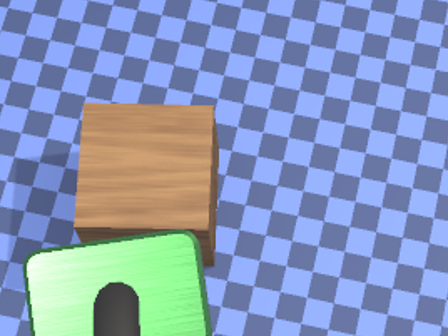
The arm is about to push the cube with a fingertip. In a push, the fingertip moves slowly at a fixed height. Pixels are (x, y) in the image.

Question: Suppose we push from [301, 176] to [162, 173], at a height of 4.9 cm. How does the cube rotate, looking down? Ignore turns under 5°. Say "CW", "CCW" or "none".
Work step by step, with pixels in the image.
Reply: In the image, it goes mostly left.
The center of mass is at [150, 186]. Projected to the push's height, it's at [147, 173].
The push's line passes through the center of mass.
Pushing left, through the center of mass, slides it with almost no turn.
Answer: none
